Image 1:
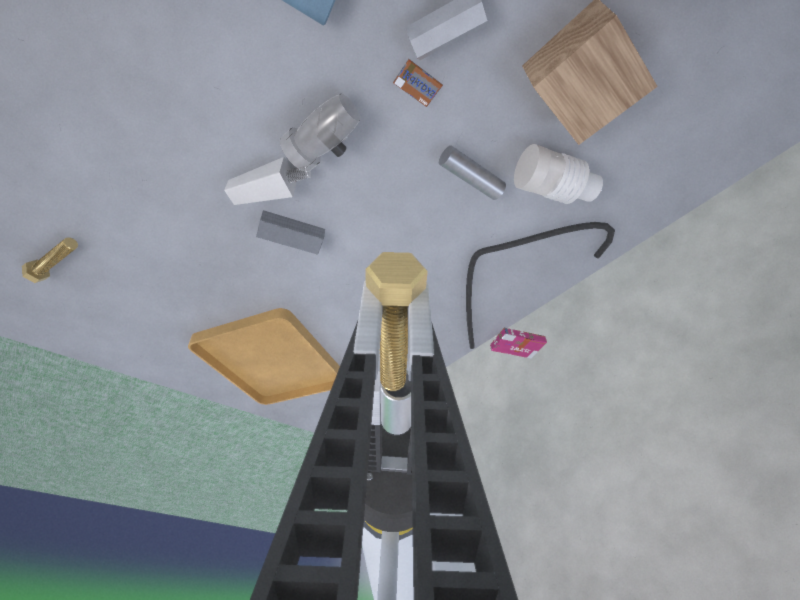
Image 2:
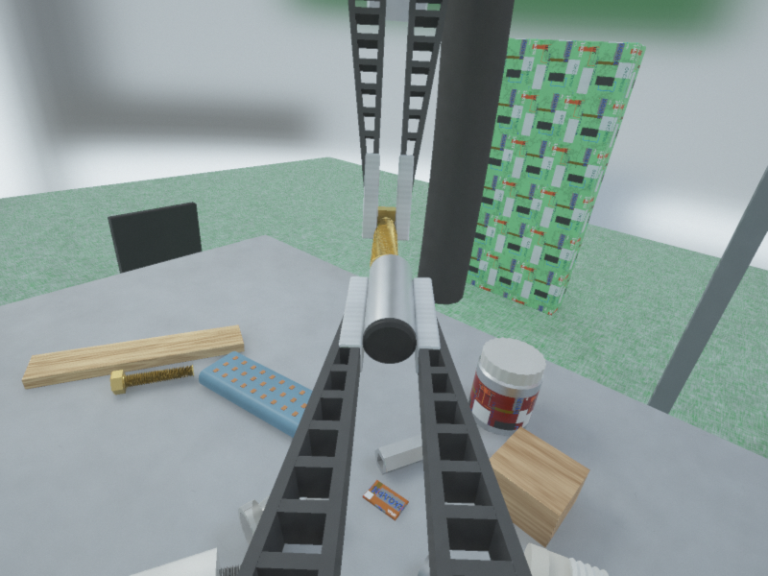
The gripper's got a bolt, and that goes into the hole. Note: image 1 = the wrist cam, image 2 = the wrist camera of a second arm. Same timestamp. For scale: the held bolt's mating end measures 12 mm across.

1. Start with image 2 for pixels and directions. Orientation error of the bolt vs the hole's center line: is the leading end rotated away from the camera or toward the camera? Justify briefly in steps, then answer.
Leading end at (384, 268)
50 mm back along its center line: (385, 232)
If it were straight, that would be at (386, 219)
The difference has a component of 12.2 px away from the camera
At about 1.82 px/mm, that's 12.2 / 1.82 = 6.7 mm
Its back end leans asin(6.7 / 50) = 8° that way, so its leading end points toward the camera
Answer: toward
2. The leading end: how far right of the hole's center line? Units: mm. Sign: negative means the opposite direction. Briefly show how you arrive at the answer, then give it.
Leading end at (384, 268), hole at (390, 272)
Gap along the axis ≈ 3.3 mm
Pushed straight in, it lands at (383, 272)
Its miss has a component of 6.9 px left
Scale that way ≈ 2.51 px/mm
Offset = 6.9 / 2.51 = 2.7 mm
Answer: -2.7
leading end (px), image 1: (392, 380)
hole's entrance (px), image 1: (398, 383)
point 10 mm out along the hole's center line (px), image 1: (399, 373)
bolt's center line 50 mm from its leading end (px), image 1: (395, 303)
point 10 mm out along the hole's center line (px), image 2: (391, 260)
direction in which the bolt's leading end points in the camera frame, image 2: [-0.03, 0.42, -0.91]
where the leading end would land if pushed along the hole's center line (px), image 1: (392, 383)
